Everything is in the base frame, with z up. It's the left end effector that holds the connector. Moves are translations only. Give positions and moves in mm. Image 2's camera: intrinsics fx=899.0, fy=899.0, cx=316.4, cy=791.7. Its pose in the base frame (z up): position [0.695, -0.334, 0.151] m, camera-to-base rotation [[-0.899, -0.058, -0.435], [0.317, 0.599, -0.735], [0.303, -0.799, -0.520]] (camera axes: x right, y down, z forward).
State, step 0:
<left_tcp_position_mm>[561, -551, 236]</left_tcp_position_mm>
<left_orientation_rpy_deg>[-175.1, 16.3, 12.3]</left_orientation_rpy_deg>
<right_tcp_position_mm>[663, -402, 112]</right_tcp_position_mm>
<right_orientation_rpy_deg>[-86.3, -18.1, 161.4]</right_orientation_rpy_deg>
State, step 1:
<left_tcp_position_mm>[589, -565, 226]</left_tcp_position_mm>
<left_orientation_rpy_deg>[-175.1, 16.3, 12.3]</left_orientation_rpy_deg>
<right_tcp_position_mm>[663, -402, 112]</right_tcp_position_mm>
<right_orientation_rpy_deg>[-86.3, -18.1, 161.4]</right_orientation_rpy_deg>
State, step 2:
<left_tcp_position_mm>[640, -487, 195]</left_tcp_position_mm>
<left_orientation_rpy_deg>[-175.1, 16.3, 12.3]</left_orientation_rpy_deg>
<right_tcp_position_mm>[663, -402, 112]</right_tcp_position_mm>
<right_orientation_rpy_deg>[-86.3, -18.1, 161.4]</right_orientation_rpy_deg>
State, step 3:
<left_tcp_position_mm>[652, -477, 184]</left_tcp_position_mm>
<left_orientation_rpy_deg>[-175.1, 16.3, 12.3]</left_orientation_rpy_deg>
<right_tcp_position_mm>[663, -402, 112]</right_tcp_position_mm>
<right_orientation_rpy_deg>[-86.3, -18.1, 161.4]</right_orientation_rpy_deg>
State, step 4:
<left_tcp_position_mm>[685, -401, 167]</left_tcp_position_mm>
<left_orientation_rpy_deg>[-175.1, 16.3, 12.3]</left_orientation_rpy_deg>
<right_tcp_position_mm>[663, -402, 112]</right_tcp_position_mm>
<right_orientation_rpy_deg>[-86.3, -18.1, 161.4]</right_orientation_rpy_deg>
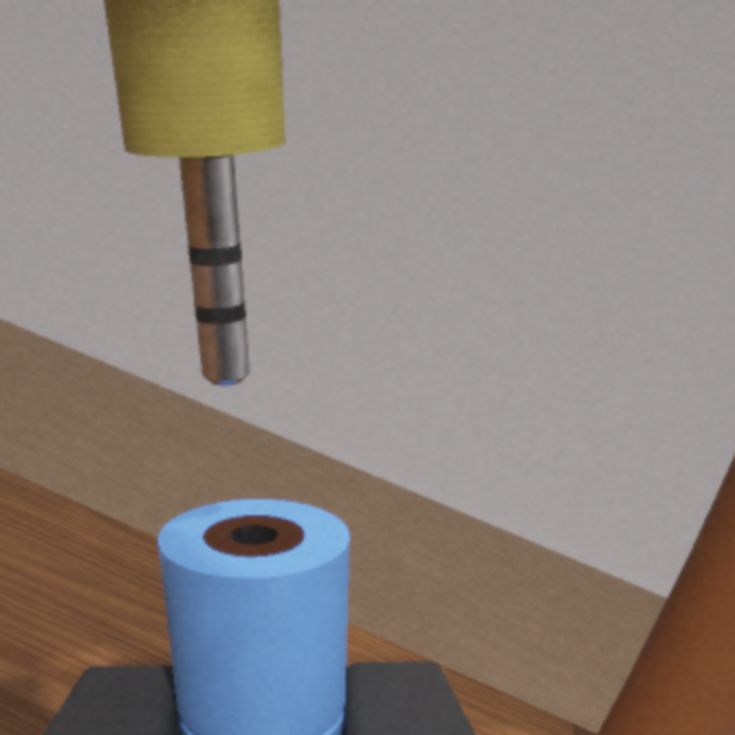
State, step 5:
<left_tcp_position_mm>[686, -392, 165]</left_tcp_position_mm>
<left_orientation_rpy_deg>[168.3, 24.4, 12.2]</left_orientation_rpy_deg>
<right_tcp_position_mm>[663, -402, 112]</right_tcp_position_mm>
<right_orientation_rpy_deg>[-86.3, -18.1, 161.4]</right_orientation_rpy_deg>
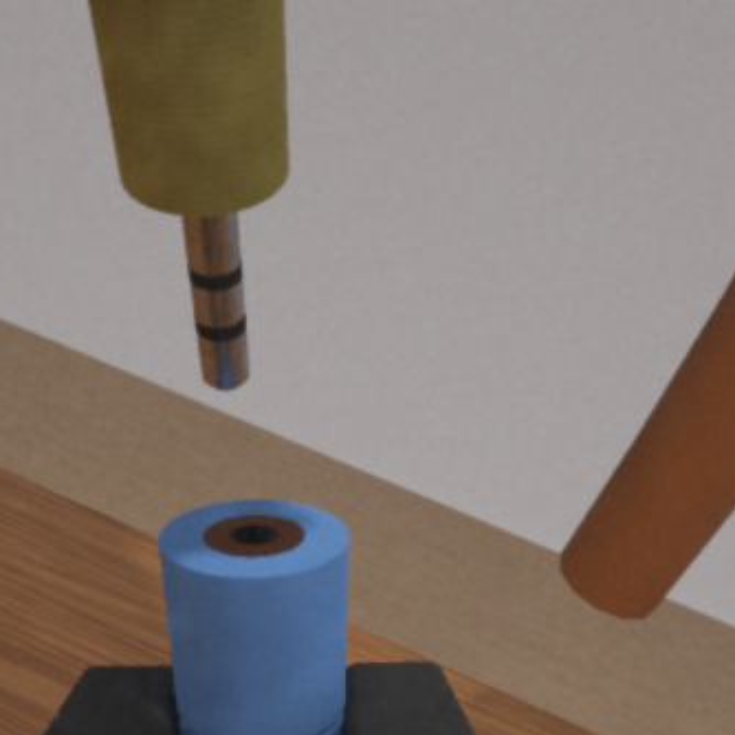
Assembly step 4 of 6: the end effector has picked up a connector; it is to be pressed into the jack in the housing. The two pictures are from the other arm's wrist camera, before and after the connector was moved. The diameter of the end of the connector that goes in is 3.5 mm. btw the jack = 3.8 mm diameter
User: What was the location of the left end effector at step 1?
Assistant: [589, -565, 226]

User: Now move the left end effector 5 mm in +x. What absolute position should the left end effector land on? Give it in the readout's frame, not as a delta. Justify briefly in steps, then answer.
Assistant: Now at [686, -392, 165]
Move by [5, 0, 0]
x: 686 + 5 = 691
y: -392 + 0 = -392
z: 165 + 0 = 165
Answer: [691, -392, 165]
